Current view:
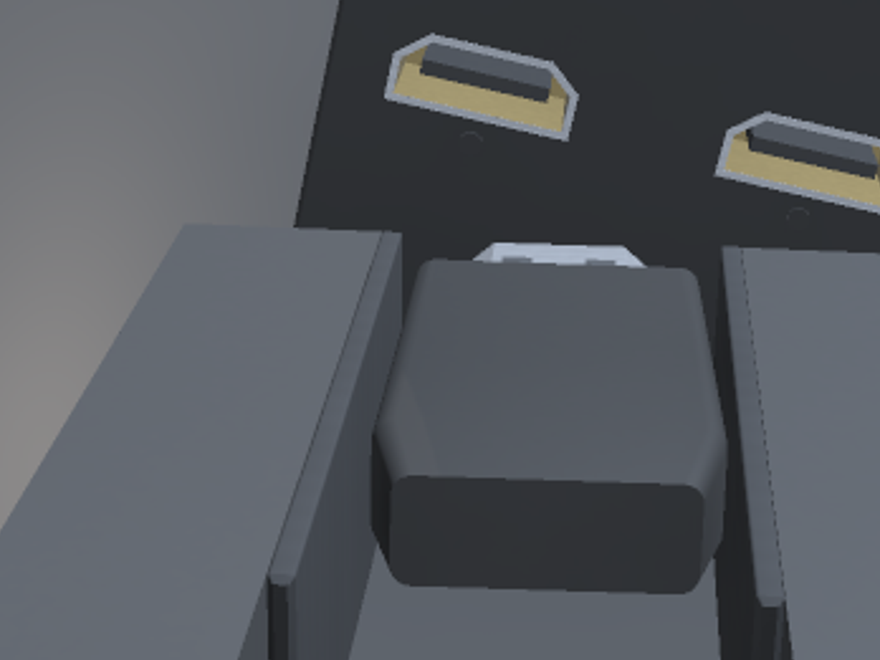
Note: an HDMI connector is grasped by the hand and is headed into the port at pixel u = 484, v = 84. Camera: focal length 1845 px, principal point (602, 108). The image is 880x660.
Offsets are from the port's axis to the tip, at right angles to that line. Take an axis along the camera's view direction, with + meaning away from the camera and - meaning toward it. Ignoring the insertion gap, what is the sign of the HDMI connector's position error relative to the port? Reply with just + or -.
+
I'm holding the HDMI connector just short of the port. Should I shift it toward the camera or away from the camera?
I should shift it toward the camera.
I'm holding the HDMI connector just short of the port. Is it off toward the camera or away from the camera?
It's off away from the camera.
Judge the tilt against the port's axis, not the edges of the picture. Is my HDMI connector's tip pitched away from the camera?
Yes.
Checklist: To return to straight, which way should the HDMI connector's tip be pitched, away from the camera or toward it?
The tip should be pitched 5.1° toward the camera.
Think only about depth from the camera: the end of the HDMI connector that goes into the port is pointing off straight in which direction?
Away from the camera
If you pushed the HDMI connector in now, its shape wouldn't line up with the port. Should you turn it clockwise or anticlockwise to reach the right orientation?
Turn it clockwise.
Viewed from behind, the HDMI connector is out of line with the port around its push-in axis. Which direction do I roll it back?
Clockwise
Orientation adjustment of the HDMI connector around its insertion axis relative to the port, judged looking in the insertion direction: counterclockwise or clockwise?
clockwise
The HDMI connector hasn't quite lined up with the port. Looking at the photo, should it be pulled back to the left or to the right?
It should be pulled back to the left.
